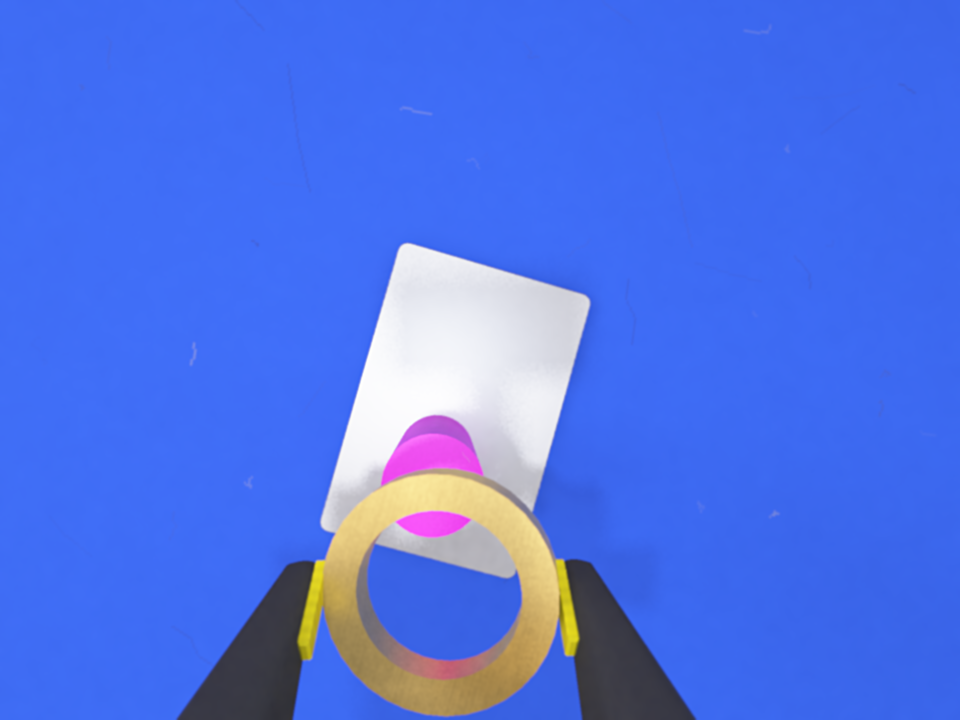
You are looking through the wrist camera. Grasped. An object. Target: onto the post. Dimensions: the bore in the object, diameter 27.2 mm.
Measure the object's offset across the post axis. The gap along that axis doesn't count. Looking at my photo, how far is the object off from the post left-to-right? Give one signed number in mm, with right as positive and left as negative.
+2.6 mm
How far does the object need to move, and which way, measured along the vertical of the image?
9.2 mm toward the top
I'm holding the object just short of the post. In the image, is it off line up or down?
down
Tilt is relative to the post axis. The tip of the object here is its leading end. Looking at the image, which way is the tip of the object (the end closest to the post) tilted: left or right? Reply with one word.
right
